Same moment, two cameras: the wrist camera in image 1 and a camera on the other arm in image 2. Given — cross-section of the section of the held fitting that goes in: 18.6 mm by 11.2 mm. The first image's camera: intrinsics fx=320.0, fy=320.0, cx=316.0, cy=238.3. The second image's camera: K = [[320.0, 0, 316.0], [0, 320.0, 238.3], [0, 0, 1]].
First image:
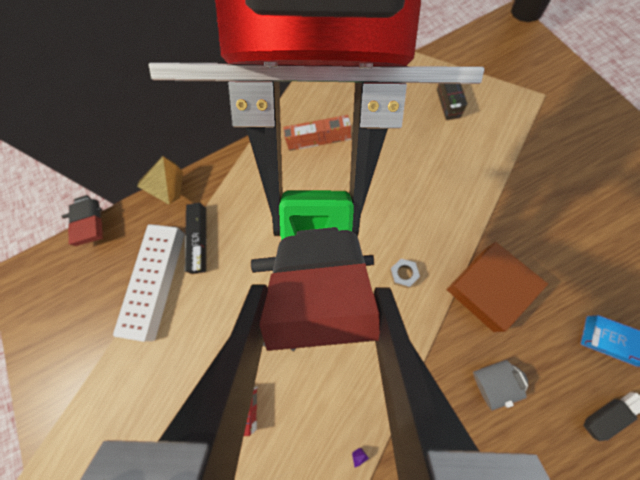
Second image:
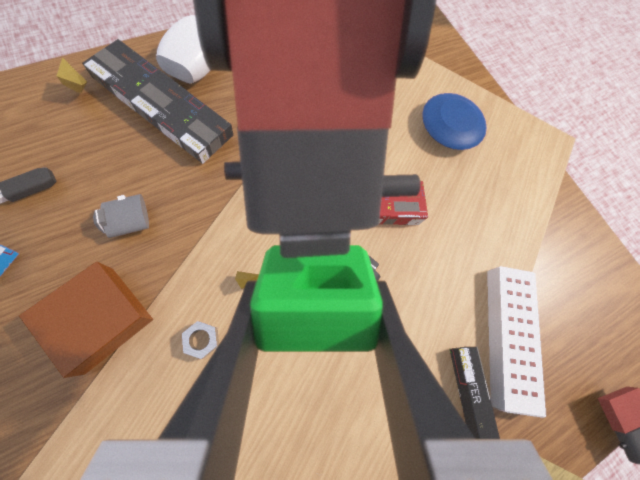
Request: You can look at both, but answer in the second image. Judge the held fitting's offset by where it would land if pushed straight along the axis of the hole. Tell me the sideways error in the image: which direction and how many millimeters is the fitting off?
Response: Left, 4 mm
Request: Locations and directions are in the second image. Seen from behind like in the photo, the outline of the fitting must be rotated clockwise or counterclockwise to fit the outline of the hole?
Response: clockwise
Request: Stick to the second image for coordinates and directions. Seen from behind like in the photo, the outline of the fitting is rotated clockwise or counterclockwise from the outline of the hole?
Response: counterclockwise
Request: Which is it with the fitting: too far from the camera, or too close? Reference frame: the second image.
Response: Too far from the camera, 2 mm.
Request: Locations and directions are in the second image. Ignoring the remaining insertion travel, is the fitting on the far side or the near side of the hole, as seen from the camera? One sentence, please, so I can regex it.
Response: It is on the far side.
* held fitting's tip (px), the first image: (318, 239)
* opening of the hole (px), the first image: (309, 226)
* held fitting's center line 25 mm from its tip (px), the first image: (319, 270)
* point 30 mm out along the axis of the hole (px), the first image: (309, 260)
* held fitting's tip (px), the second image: (313, 247)
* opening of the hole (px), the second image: (327, 276)
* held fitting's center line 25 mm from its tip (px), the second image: (313, 156)
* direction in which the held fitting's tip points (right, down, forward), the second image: [-0.01, 0.89, 0.45]
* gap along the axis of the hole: 8 mm
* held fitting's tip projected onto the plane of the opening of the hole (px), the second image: (313, 272)
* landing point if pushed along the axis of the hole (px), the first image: (318, 231)
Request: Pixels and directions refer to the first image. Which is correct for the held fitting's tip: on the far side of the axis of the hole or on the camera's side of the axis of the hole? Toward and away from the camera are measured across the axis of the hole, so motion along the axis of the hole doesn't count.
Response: far side
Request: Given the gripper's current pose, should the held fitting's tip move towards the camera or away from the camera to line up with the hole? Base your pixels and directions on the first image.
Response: towards
